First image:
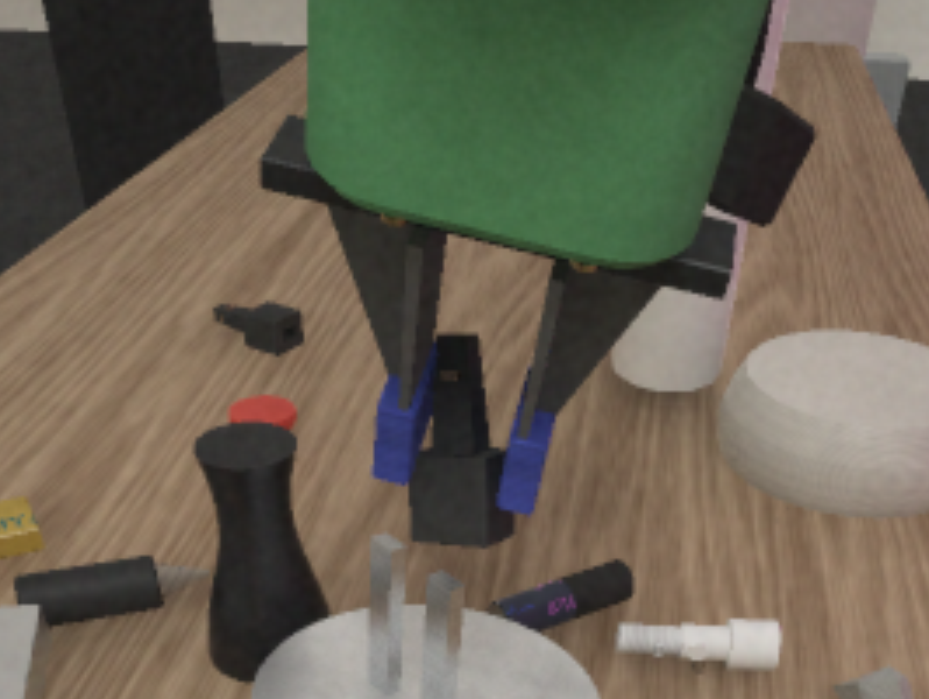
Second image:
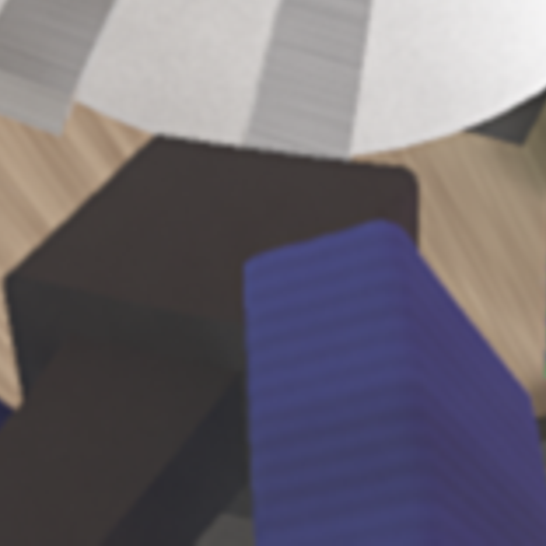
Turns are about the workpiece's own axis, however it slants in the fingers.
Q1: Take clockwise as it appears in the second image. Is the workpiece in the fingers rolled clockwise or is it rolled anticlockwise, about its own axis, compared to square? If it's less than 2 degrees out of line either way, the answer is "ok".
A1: clockwise
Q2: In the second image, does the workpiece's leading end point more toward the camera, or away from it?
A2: away
